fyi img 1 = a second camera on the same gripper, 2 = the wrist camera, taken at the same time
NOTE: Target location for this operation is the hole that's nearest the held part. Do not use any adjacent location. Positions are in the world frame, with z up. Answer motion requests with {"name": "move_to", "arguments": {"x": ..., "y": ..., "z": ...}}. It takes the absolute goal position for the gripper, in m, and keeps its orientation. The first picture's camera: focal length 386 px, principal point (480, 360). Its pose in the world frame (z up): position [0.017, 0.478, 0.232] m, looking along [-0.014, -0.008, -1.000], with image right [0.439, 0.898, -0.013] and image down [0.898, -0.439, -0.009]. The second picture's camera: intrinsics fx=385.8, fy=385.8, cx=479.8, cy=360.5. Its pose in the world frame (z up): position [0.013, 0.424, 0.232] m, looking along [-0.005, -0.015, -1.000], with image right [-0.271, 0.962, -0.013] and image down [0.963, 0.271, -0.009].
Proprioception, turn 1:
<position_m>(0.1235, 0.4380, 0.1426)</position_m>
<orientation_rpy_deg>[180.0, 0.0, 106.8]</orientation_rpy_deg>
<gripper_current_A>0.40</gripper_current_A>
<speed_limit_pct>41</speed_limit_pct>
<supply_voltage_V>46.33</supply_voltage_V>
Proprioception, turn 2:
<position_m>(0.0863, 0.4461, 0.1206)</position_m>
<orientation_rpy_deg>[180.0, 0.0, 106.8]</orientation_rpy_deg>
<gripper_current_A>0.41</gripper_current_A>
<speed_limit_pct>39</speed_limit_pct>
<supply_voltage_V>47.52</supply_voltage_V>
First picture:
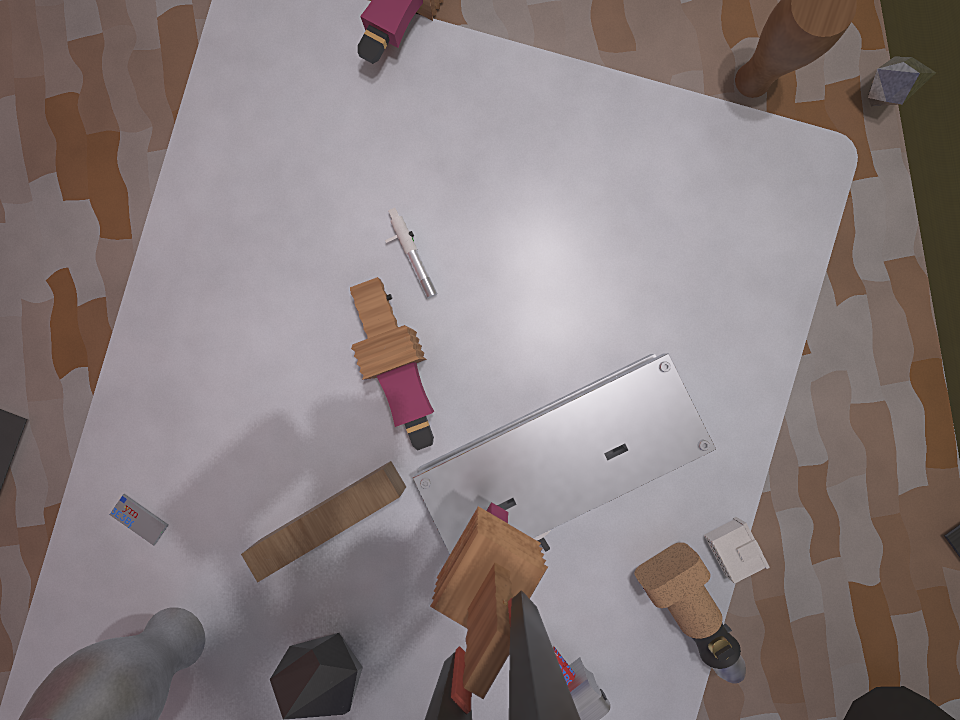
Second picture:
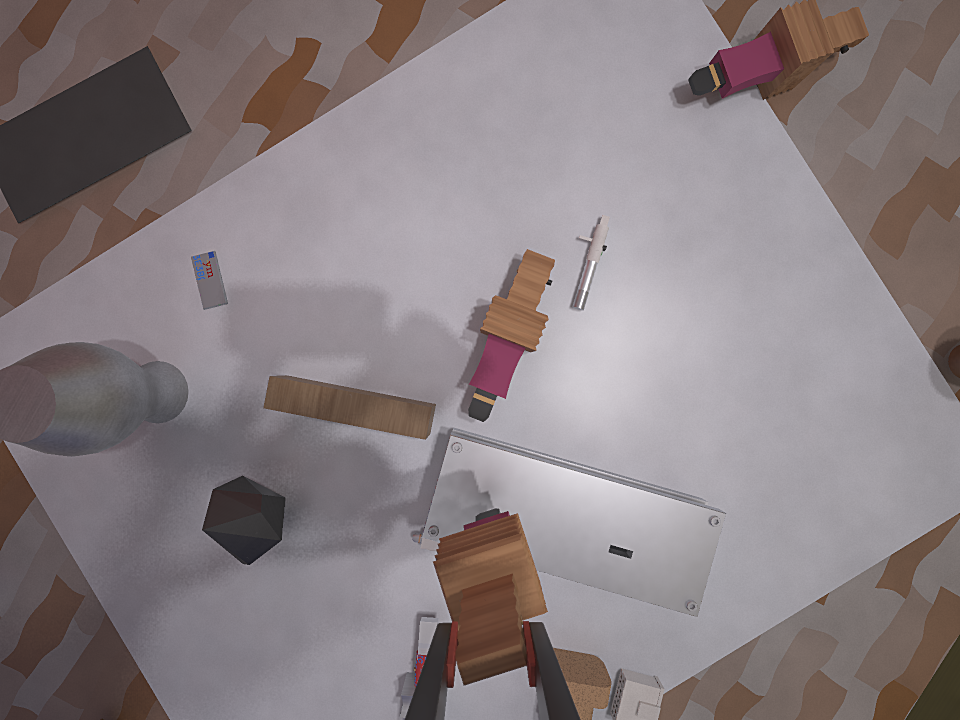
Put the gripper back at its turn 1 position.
{"name": "move_to", "arguments": {"x": 0.1235, "y": 0.4380, "z": 0.1426}}

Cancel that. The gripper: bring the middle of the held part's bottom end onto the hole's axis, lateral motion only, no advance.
{"name": "move_to", "arguments": {"x": 0.0905, "y": 0.4540, "z": 0.1206}}

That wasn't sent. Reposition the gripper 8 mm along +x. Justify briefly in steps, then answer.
Now at (0.0863, 0.4461, 0.1206)
Move by (0.0080, 0.0000, 0.0000)
x: 0.0863 + 0.0080 = 0.0943
y: 0.4461 + 0.0000 = 0.4461
z: 0.1206 + 0.0000 = 0.1206
Answer: {"name": "move_to", "arguments": {"x": 0.0943, "y": 0.4461, "z": 0.1206}}
